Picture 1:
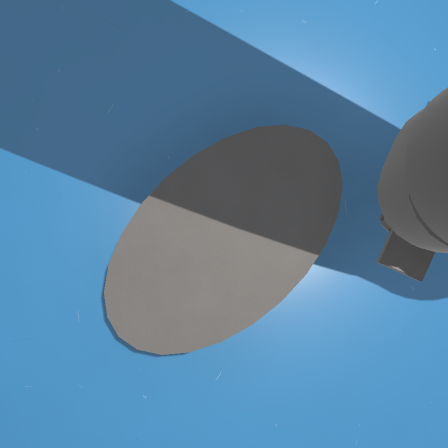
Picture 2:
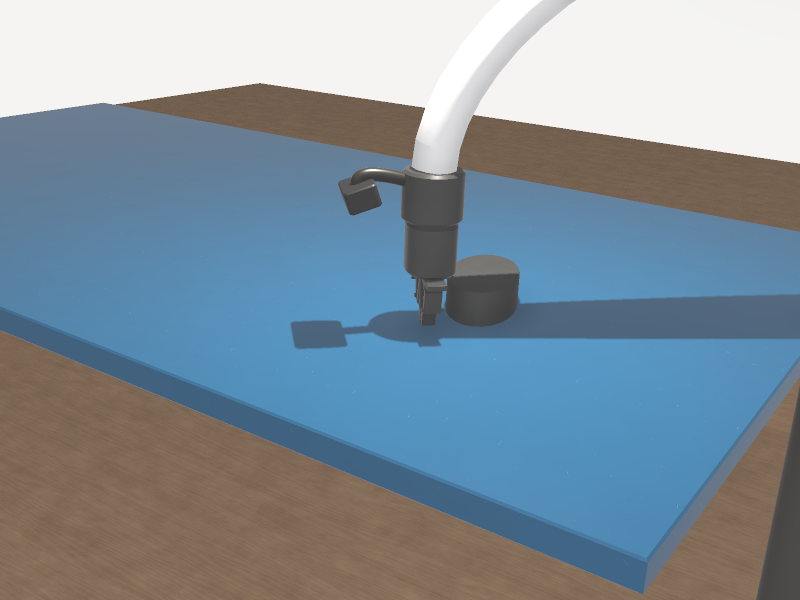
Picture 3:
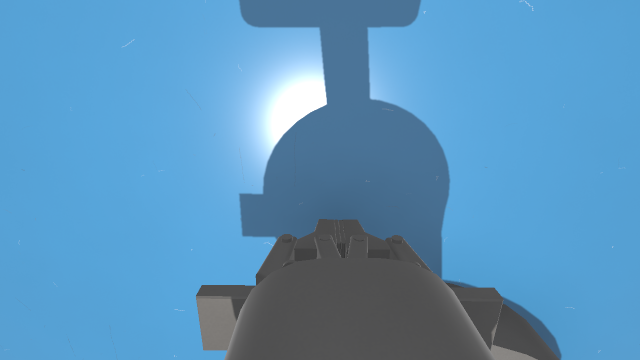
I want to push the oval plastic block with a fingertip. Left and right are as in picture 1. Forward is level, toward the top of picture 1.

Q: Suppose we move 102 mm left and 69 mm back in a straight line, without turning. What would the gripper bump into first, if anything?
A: The oval plastic block
